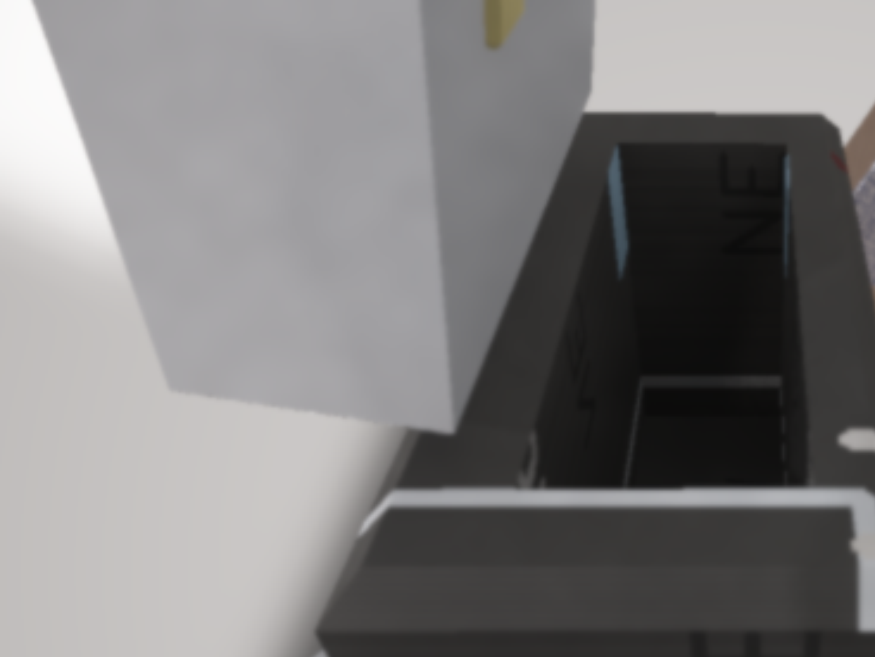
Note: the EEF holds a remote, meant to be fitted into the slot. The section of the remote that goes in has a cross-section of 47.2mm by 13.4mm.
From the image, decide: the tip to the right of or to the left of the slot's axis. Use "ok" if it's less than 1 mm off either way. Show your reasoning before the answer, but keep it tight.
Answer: Tip at (440, 202), slot at (688, 268)
Gap along the axis ≈ 4.8 mm
Pushed straight in, it lands at (457, 269)
Its miss has a component of 229.3 px to the left
Scale that way ≈ 14.25 px/mm
Offset = 229.3 / 14.25 = 16.1 mm
Answer: left
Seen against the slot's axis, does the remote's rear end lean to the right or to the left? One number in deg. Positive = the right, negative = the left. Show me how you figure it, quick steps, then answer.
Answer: Tip at (440, 202)
10 mm back along its center line: (428, 39)
If it were straight, that would be at (399, 34)
The difference has a component of 29.0 px to the right
At about 17.5 px/mm, that's 29.0 / 17.5 = 1.7 mm
Its rear end leans asin(1.7 / 10) = 10° that way, so its tip points to the left
Answer: +10
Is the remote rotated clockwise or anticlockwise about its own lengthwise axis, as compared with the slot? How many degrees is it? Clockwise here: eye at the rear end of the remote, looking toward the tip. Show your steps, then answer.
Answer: Across its tip, its midline runs from (337, 183) to (541, 220)
Matched to the slot, that would run from (336, 184) to (541, 219)
So it's rolled about 1° clockwise
Answer: clockwise, 1°
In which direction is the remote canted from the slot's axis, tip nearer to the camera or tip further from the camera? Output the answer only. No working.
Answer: further
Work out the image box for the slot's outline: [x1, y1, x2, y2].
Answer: [515, 143, 814, 489]
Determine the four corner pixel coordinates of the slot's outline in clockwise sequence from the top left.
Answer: (617, 143), (786, 143), (814, 489), (515, 489)
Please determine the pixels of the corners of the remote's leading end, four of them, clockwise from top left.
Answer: (432, 62), (591, 94), (454, 437), (170, 394)
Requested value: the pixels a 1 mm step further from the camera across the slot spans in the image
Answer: 6.7
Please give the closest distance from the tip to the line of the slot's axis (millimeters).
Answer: 16.4 mm
